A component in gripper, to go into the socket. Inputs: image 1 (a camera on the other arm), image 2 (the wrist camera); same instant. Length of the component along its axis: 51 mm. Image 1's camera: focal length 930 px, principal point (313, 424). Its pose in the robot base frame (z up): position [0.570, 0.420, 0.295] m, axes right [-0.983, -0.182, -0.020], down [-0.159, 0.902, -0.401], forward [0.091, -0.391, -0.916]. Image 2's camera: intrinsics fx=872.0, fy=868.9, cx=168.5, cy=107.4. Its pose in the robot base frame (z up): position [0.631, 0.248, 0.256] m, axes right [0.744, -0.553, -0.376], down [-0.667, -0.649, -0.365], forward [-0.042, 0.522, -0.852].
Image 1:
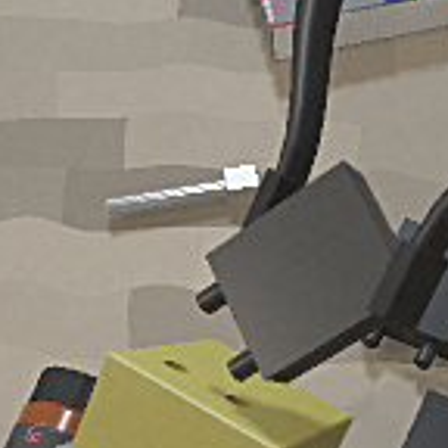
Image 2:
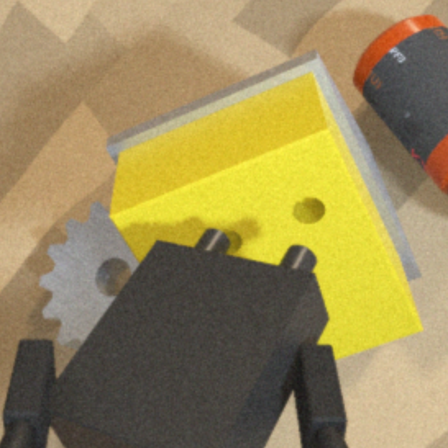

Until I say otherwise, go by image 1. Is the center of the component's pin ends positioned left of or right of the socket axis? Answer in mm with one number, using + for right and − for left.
-2.0

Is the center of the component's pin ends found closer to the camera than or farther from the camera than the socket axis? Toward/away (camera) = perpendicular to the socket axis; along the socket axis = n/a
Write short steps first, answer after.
Image 1: tip at (218, 338), socket at (207, 383)
Image 2: tip at (259, 245), socket at (267, 226)
Let g be the gap along the axis, d the offset away from image 1's camera, and s the offset to the right in image 1
s ≈ -2.0 mm
In image 1 it looks 11.7 mm out along the axis: 0.96 g + 0.29 d = 11.7
In image 2 it looks -1.9 mm across the axis (right is positive): 0.63 d - 0.77 s = -1.9
Solving: g = 13.8 mm, d = -5.5 mm
Answer: Closer

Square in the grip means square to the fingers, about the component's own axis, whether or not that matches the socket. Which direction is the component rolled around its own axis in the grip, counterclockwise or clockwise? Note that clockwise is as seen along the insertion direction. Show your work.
Across its tip, its midline runs from (198, 295) to (238, 382)
Square in the fingers, that would run from (208, 300) to (228, 378)
So it's rolled about 21° counterclockwise
Answer: Counterclockwise

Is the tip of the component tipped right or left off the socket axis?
Left

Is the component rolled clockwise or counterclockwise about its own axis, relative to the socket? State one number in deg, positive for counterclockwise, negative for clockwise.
-11

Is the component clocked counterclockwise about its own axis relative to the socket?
No

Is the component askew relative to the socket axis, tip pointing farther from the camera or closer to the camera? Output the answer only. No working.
Farther

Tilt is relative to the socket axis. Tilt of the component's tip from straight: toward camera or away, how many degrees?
Away, 12°
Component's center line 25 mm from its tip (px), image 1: (297, 286)
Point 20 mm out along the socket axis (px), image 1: (236, 315)
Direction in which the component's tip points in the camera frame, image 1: [-0.81, 0.47, 0.34]
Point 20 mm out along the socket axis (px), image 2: (274, 284)
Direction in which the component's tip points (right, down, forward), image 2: [0.50, -0.62, 0.61]
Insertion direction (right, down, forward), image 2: [0.03, -0.46, 0.89]
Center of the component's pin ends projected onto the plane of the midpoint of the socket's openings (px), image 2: (255, 207)
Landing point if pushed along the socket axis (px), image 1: (197, 386)

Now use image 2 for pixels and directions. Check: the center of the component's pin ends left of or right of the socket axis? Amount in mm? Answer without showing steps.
1.9 mm left

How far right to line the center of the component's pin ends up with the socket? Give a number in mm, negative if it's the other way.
1.9

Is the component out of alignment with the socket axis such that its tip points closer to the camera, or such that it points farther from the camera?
Closer

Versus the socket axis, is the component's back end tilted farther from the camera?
Yes

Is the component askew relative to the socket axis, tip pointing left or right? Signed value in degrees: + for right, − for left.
30

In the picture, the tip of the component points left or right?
right
